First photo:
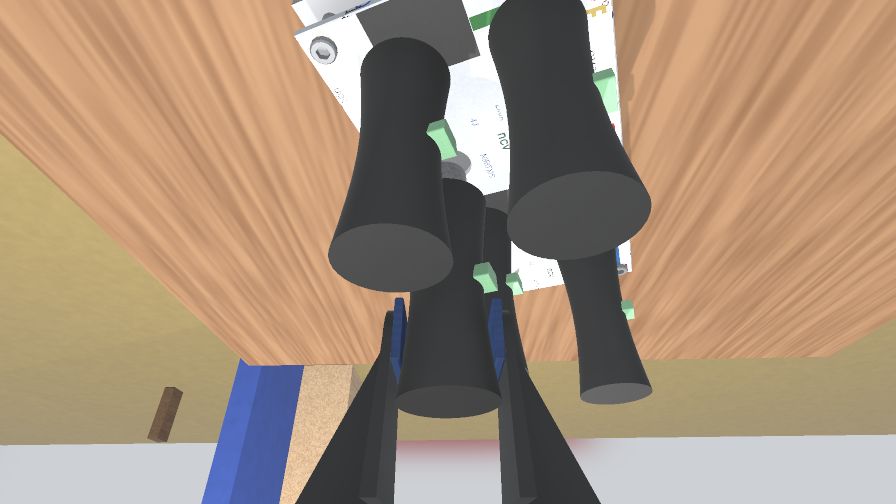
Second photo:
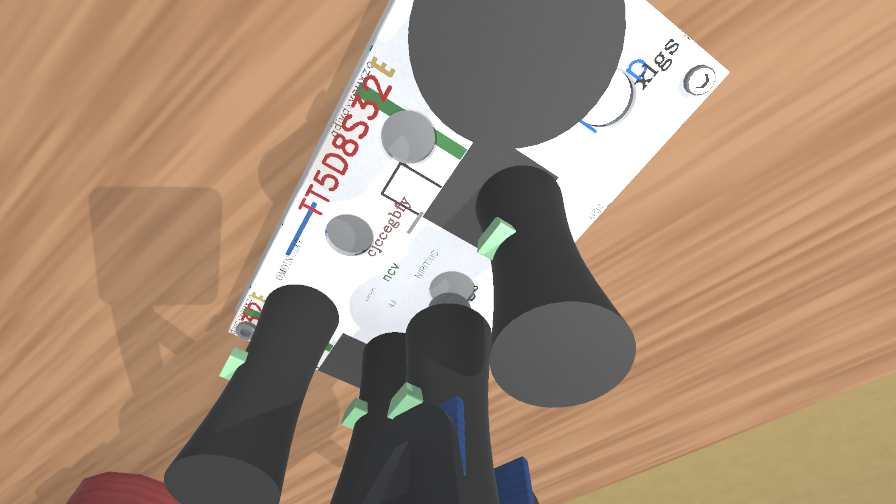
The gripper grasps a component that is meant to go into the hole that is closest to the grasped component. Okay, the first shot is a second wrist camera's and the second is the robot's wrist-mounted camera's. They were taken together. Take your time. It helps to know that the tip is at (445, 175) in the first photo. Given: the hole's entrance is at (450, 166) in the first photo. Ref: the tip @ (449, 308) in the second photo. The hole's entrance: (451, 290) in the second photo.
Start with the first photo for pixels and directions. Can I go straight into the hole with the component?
Not yet. Move the component 1.6 mm right and 2.0 mm away from the camera. Then slide it straight in.
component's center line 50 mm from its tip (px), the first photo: (447, 312)
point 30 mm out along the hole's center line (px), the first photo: (450, 238)
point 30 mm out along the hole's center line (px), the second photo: (451, 358)
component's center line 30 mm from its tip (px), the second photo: (447, 382)
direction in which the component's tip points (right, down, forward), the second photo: [0.02, -0.52, 0.85]
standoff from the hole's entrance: 6.1 mm
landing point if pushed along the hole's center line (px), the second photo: (449, 297)
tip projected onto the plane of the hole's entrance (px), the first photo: (445, 162)
